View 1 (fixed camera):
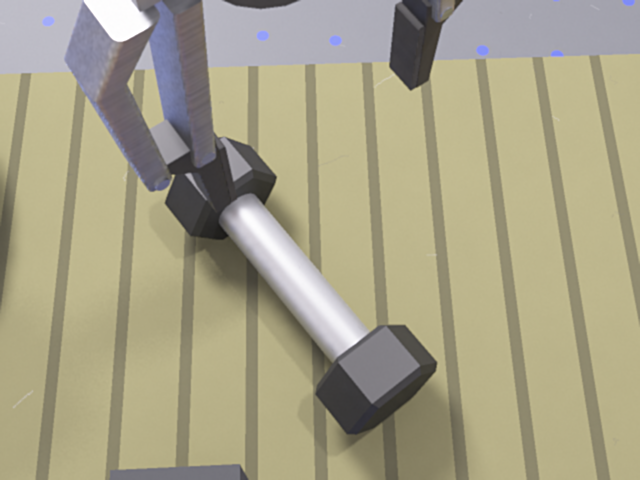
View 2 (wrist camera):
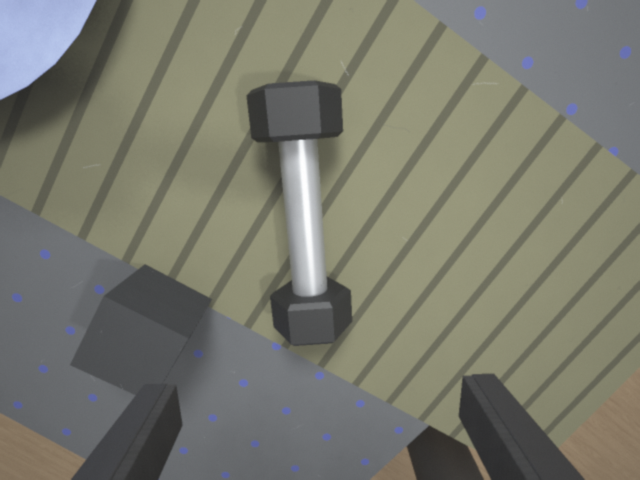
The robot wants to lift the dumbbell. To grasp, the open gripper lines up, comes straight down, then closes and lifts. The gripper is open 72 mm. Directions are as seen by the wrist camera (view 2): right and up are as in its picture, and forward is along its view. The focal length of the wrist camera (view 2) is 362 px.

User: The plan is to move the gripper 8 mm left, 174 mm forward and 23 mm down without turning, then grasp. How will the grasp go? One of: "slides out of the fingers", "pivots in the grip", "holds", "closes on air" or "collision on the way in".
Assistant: slides out of the fingers

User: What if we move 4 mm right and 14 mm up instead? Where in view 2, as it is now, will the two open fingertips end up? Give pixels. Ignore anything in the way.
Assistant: [197, 351] and [476, 343]

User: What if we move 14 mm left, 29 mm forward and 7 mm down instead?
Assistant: [172, 385] and [386, 378]
